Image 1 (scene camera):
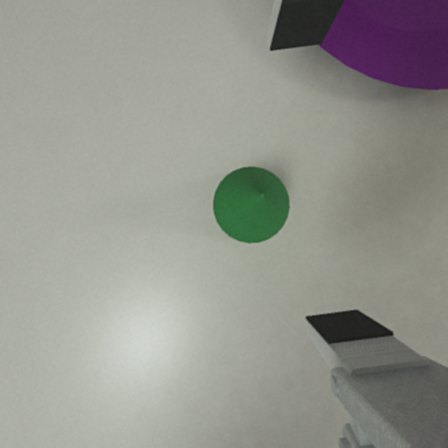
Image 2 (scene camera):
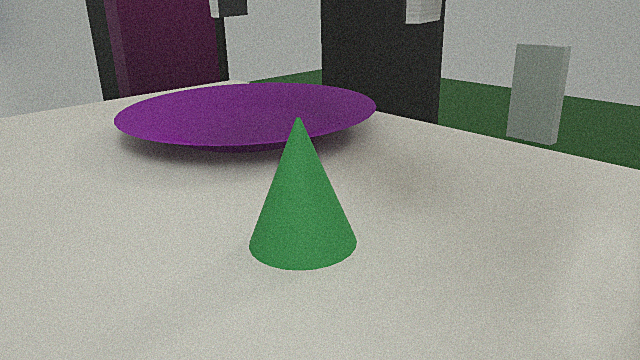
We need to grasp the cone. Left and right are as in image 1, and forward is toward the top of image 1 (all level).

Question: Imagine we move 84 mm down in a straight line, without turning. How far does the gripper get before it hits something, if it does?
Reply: All the way
